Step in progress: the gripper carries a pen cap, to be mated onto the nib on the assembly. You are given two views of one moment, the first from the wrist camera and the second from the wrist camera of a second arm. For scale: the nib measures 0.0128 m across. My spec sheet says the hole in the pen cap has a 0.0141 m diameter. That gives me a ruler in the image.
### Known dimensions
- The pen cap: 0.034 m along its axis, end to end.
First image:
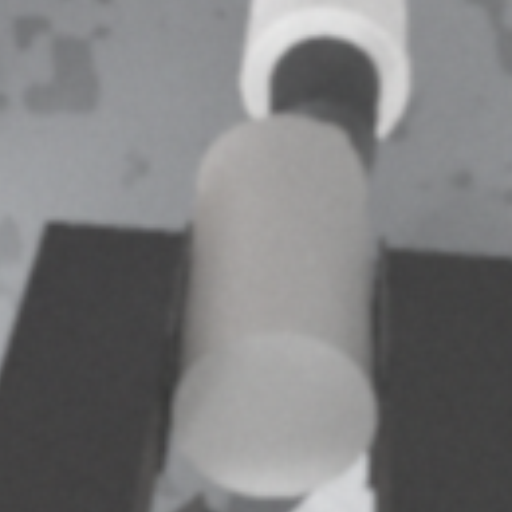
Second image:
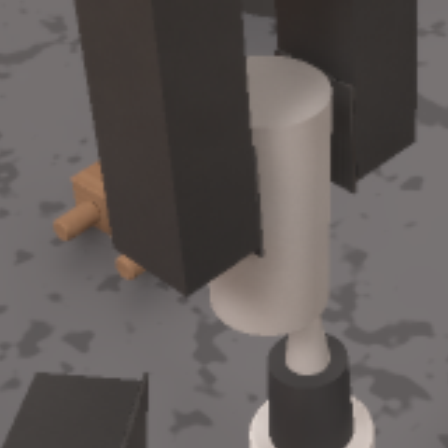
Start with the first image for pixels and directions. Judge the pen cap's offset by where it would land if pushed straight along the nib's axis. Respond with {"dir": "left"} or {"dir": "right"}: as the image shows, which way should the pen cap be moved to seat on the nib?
{"dir": "right"}
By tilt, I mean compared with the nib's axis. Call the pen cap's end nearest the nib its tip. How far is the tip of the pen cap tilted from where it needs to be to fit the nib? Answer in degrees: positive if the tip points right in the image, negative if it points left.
-2°
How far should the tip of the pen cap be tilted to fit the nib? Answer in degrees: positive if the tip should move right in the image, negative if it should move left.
+2°
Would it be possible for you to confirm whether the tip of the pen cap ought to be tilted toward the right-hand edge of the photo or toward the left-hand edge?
It ought to be tilted toward the right-hand edge.
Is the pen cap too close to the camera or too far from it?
Too close
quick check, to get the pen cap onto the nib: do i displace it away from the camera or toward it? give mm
away from the camera, 3 mm
